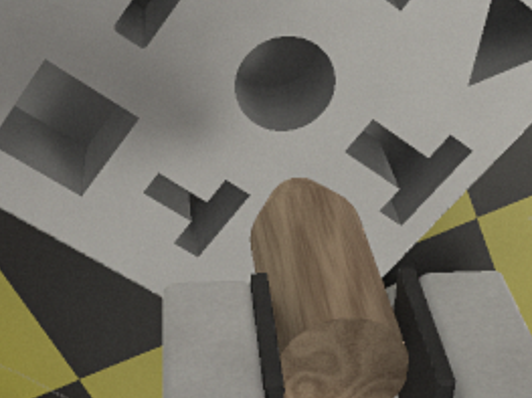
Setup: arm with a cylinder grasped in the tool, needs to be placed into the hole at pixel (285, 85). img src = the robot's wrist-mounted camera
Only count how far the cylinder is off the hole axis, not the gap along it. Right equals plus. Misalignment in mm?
-3.2 mm
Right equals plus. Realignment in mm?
3.2 mm
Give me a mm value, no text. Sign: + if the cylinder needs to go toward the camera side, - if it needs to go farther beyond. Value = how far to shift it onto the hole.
9.3
